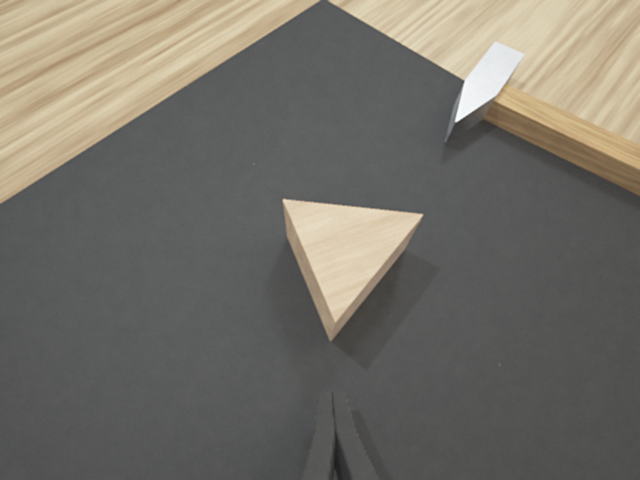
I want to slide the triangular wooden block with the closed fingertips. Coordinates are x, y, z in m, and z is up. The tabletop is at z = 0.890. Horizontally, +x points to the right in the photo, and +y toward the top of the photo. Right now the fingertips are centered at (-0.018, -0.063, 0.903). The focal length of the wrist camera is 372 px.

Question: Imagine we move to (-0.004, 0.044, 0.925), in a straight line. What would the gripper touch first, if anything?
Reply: The triangular wooden block
